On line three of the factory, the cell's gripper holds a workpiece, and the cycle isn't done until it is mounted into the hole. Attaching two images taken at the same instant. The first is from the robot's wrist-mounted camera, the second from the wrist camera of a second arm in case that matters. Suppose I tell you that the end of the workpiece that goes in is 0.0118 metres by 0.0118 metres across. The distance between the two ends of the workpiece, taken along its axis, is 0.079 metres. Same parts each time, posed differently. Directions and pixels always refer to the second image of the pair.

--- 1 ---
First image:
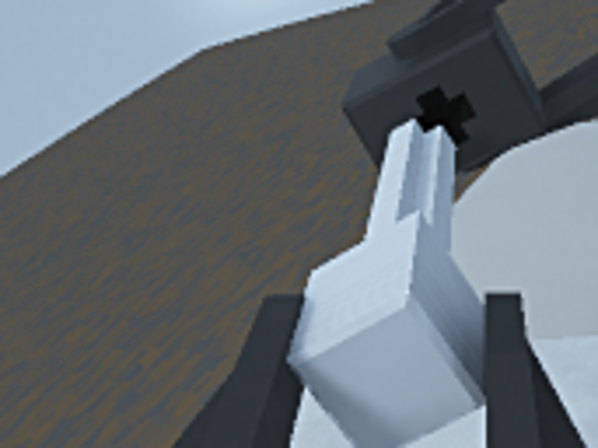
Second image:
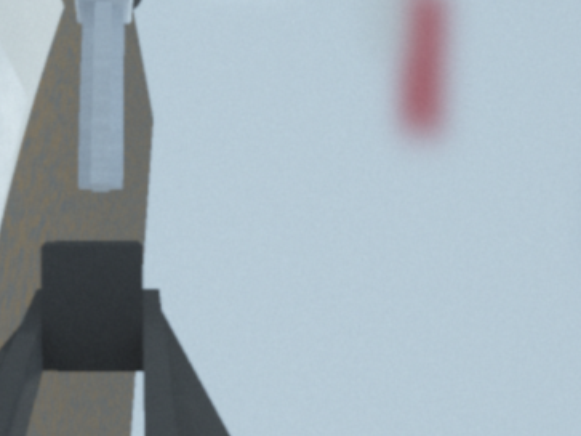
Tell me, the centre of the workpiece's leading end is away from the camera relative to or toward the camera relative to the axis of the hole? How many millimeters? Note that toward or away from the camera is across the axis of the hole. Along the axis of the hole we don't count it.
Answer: Away, 3.8 mm

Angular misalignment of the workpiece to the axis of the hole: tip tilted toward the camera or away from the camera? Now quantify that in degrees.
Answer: 0°

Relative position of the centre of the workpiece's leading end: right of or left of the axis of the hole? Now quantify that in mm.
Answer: Right, 0.6 mm

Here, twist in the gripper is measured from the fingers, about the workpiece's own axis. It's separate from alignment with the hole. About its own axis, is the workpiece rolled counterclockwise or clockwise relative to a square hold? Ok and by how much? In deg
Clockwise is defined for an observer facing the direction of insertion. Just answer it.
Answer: Counterclockwise, 30°

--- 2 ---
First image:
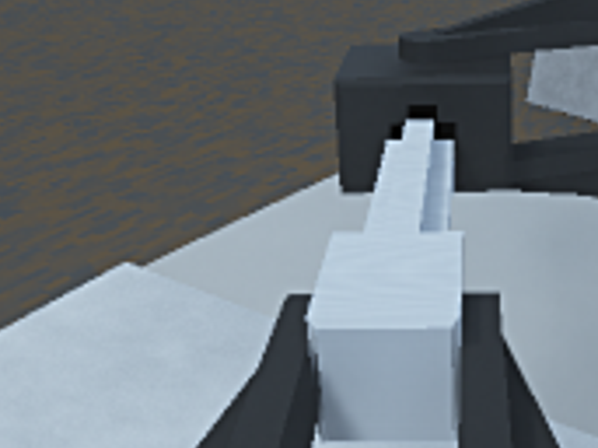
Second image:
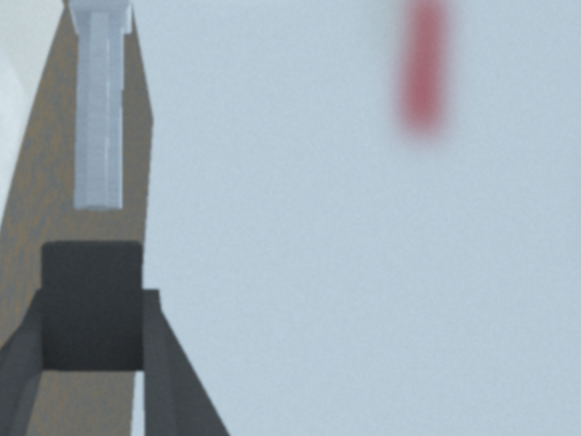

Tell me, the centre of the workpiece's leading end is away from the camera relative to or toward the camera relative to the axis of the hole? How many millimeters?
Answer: 0.0 mm

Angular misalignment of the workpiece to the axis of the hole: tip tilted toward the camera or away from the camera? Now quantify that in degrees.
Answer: 0°

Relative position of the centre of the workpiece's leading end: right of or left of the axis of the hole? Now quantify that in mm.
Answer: 0.0 mm

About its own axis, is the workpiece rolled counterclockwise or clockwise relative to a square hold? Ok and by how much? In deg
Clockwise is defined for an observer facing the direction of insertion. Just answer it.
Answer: 0°

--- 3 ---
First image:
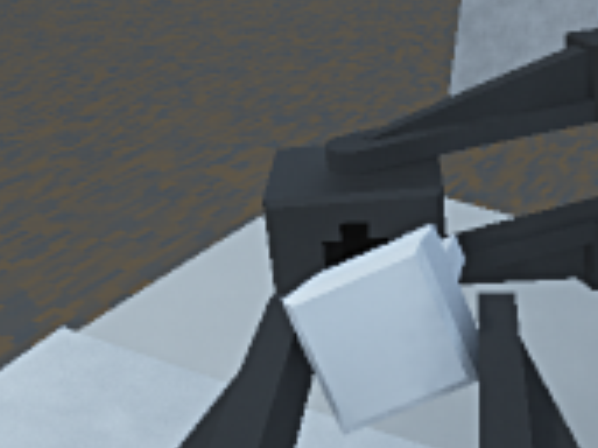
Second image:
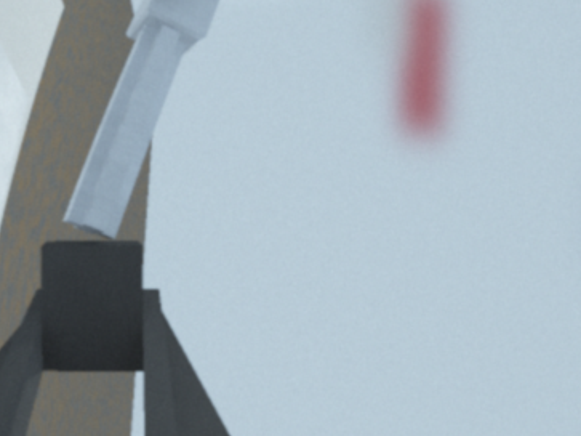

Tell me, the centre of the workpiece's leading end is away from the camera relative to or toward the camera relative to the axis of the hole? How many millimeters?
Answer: Toward, 13.4 mm

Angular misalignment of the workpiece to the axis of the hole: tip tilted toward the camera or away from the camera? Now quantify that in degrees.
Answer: Toward, 4°

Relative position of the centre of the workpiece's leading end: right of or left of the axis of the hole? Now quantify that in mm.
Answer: Left, 2.3 mm

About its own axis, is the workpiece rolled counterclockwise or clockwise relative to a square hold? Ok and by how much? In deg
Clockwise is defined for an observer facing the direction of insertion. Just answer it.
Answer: Counterclockwise, 22°
